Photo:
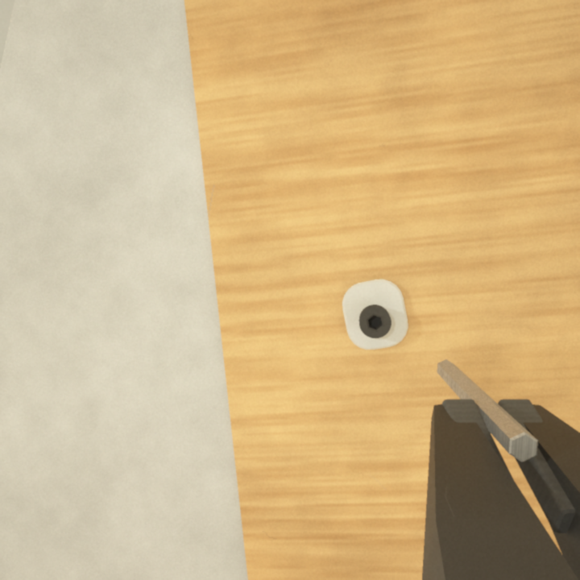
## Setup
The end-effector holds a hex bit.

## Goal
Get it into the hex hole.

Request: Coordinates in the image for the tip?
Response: [445, 368]
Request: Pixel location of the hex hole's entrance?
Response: [375, 322]
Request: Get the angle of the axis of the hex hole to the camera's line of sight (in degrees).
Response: 9.8
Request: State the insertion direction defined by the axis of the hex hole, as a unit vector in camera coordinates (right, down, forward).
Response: [0.14, -0.10, 0.99]
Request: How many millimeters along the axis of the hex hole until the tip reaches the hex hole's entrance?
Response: Hard to tell from nearly end-on: about 39 to 61 mm. A look from the side would help.
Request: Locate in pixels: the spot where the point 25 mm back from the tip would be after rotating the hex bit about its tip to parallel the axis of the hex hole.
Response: [461, 391]
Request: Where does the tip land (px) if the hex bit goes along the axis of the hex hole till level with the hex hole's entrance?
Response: [424, 338]
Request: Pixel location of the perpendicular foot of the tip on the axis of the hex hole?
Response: [380, 347]
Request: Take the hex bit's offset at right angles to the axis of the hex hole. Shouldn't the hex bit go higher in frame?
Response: Yes
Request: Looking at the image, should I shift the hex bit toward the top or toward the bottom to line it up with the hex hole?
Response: Shift it toward the top of the image.
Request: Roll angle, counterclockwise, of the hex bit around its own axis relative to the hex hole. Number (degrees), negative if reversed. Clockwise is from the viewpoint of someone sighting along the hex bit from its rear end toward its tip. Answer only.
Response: -13.6
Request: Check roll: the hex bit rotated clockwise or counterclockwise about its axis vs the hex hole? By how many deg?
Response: 13.6° clockwise
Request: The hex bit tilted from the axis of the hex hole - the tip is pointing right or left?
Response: left
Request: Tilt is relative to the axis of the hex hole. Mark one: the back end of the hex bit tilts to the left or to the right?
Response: right
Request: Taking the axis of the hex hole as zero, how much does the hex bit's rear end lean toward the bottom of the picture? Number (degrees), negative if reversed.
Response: -0.8
